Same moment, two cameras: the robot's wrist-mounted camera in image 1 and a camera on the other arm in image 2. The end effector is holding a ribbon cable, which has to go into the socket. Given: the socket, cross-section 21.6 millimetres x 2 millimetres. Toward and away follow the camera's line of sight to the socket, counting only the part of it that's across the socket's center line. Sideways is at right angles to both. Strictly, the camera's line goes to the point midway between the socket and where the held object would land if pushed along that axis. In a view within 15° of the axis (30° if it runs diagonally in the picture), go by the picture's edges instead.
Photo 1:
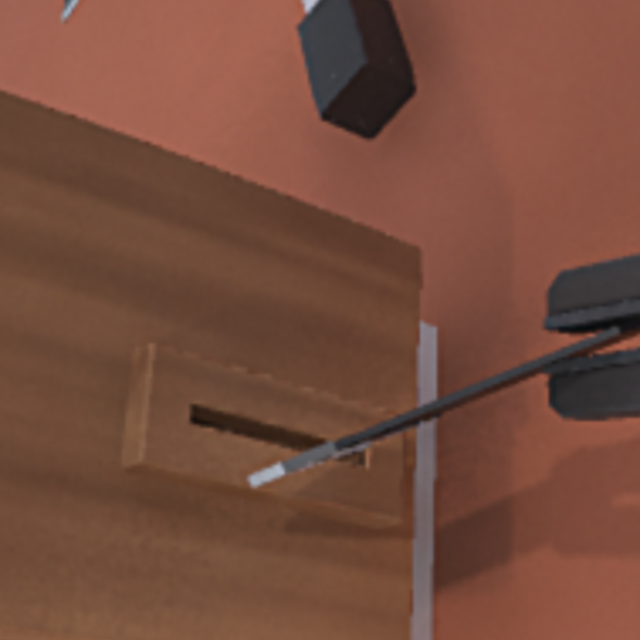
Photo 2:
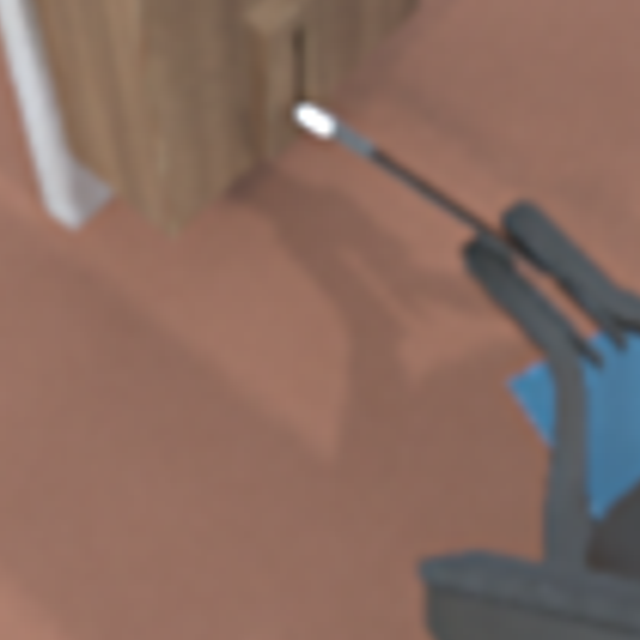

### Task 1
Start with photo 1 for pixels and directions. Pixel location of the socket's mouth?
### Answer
(283, 436)
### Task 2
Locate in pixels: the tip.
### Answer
(310, 461)
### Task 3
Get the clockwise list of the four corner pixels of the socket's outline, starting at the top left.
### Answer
(193, 402), (367, 449), (367, 467), (191, 422)
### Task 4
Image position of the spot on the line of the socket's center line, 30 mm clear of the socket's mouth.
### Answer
(483, 353)
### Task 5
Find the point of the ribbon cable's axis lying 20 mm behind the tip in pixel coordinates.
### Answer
(480, 390)
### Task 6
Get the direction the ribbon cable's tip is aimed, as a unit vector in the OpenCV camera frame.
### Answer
[-0.83, 0.28, 0.48]
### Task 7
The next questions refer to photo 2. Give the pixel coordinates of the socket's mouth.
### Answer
(301, 72)
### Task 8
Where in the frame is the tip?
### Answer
(309, 110)
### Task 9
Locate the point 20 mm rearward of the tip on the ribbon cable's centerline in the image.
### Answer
(432, 194)
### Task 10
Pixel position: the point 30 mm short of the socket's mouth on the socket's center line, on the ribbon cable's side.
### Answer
(471, 199)
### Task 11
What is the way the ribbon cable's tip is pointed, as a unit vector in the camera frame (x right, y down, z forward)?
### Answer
[-0.82, -0.56, 0.06]
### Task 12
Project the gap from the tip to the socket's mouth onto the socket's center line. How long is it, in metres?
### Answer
0.005 m
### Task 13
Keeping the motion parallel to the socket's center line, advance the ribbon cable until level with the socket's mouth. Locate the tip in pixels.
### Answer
(282, 90)
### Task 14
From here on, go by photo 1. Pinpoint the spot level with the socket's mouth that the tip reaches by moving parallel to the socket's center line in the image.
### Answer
(283, 471)
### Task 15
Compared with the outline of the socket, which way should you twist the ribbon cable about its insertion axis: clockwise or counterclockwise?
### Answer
Twist it clockwise.
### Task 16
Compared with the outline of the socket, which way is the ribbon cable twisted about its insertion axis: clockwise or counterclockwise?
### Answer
It's twisted counterclockwise.
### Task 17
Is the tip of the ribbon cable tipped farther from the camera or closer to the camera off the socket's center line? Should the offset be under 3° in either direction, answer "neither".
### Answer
closer
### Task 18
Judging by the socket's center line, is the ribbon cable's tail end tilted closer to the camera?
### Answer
no
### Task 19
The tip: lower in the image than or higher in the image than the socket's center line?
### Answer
lower
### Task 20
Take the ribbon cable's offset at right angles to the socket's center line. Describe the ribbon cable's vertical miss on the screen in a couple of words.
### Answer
Too far down
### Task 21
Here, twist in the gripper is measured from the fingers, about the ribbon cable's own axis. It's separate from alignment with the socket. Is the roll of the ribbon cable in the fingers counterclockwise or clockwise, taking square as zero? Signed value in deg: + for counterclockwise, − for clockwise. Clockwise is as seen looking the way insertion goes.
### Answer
+14.8
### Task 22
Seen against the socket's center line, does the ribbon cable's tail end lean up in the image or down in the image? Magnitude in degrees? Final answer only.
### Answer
1.2° up
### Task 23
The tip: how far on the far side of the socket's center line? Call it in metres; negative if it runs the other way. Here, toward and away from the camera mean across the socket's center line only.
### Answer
-0.002
